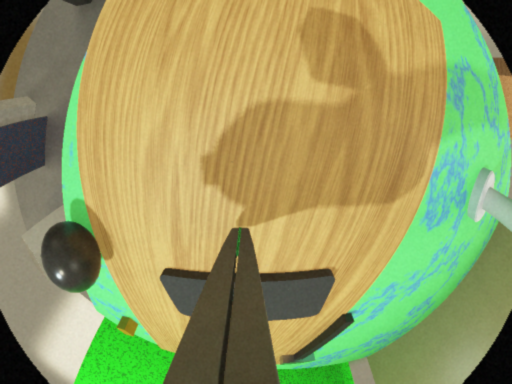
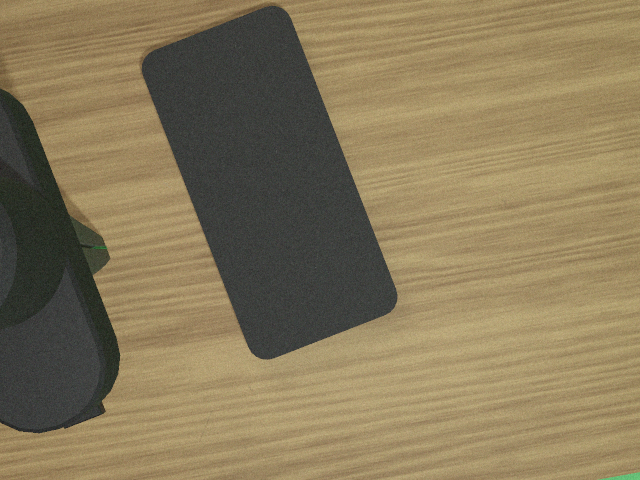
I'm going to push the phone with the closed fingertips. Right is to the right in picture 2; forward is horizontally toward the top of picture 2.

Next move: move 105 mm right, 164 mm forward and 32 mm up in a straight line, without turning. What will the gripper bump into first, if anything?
Nothing
